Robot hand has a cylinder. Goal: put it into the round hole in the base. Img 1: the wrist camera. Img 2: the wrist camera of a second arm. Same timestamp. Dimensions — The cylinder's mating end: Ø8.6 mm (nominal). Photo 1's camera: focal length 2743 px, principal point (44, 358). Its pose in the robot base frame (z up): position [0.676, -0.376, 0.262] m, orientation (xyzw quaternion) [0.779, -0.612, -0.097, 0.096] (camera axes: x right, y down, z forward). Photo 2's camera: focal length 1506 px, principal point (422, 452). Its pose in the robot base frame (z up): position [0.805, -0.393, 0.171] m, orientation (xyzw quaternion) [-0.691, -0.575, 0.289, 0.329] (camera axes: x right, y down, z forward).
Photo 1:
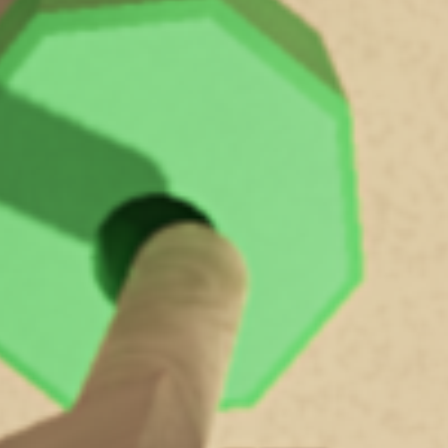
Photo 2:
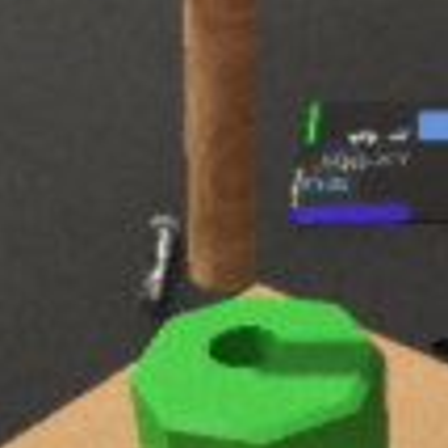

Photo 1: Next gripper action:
Tilt the cylinder's tail end 6 deg right, pivoting on its tip. Move the cylinder 2 mm left and 1 mm down in the image. Then slide it straight in.
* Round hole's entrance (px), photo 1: (157, 257)
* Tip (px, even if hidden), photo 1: (191, 277)
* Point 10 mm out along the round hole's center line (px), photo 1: (158, 289)
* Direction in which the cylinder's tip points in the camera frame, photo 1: [0.13, -0.27, 0.95]
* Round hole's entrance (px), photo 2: (244, 346)
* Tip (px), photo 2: (222, 281)
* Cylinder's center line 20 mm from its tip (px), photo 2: (221, 141)
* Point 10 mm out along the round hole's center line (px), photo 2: (237, 285)
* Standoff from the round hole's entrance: 12 mm
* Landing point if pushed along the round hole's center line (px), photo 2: (230, 356)
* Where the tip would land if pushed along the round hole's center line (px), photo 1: (188, 240)
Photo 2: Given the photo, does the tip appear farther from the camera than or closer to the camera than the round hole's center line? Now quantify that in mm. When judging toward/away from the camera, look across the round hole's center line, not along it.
2 mm closer
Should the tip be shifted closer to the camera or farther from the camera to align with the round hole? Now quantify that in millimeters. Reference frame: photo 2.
2 mm farther
